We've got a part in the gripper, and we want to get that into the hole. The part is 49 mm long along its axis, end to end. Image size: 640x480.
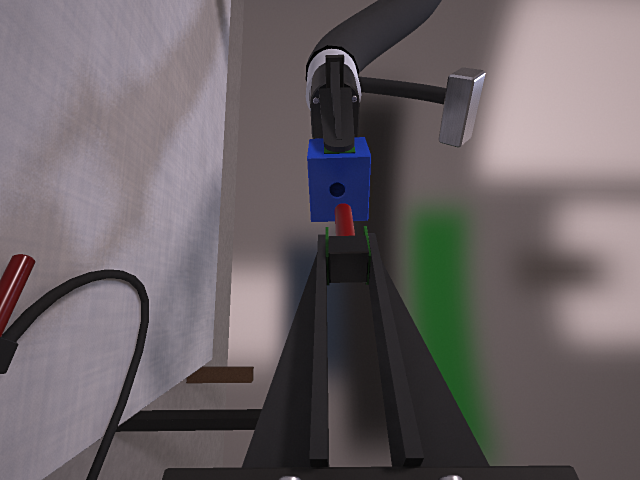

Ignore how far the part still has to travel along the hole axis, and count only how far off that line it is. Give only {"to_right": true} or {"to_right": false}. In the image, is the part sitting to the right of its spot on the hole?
{"to_right": true}
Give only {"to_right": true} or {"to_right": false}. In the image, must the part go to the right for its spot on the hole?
{"to_right": false}
